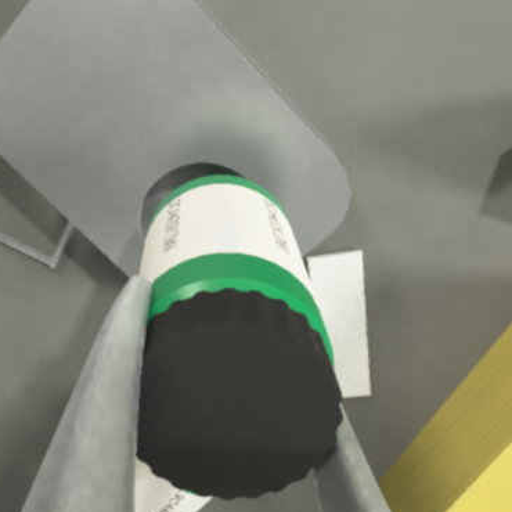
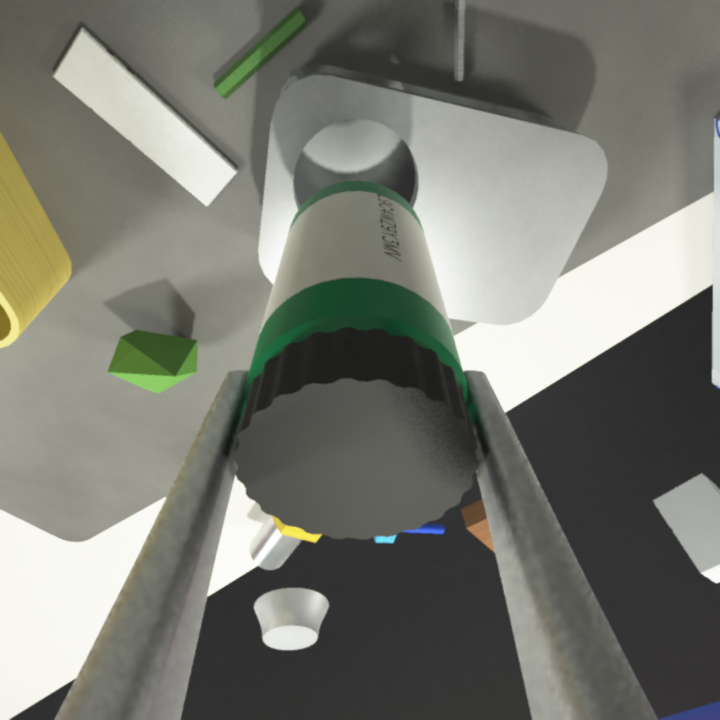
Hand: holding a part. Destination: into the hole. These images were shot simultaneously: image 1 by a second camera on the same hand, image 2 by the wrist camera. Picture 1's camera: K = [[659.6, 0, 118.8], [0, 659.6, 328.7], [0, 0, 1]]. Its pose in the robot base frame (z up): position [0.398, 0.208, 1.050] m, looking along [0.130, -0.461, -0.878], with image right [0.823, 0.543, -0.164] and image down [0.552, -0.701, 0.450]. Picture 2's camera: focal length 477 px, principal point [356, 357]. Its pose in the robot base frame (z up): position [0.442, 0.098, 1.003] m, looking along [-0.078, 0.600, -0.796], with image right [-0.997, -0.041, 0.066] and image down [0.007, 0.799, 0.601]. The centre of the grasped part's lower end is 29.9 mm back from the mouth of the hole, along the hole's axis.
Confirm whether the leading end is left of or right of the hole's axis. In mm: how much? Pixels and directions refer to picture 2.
left, 3.3 mm

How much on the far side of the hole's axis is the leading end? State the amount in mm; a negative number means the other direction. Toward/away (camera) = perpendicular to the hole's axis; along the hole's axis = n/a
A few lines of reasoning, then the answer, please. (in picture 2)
Picture 2: leading end at [356, 247], hole at [356, 188]
Picture 1: leading end at [217, 243], hole at [201, 227]
Let g be the gap along the axis, d the offset away from picture 2's camera, and s the offset to the right in picture 2
s ≈ -3.3 mm
In picture 2 it looks 15.9 mm out along the axis: 0.31 g + 0.95 d + 0.03 s = 15.9
In picture 1 it looks 3.6 mm out along the axis: 0.31 g - 0.92 d - 0.24 s = 3.6
Solving: g = 30.0 mm, d = 7.1 mm
So: 7.1
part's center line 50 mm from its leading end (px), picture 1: [223, 329]
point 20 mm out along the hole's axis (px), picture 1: [197, 248]
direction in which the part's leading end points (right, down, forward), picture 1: [0.10, -0.48, 0.87]
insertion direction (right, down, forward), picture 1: [0.16, -0.45, 0.88]
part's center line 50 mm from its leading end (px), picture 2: [356, 350]
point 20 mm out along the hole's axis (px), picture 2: [360, 209]
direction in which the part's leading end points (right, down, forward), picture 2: [0.00, -0.61, 0.79]
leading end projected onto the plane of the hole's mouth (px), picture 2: [350, 211]
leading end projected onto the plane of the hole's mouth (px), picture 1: [220, 211]

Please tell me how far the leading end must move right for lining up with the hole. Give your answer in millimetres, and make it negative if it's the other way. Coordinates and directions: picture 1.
-5.3
